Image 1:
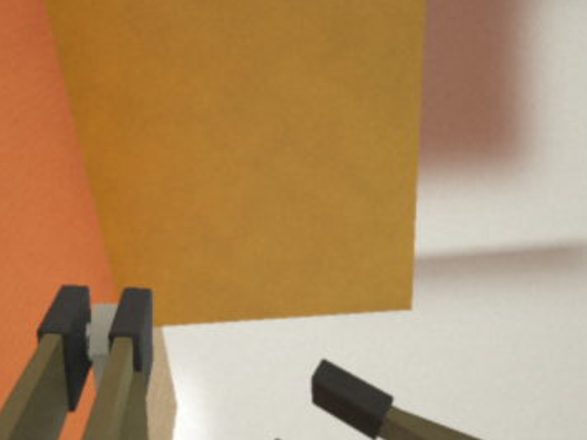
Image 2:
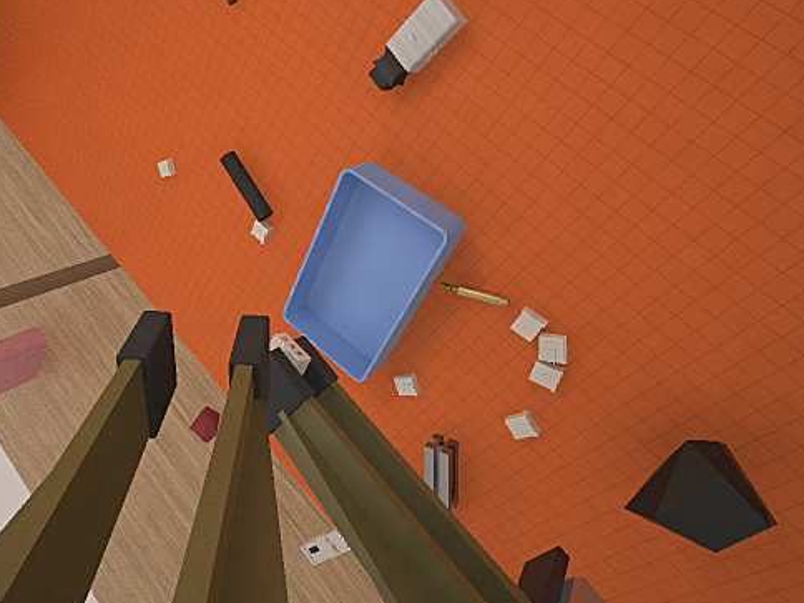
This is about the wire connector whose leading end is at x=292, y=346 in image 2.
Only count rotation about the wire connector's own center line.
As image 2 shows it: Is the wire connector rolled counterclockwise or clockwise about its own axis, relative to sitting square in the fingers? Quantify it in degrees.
Clockwise, 8°
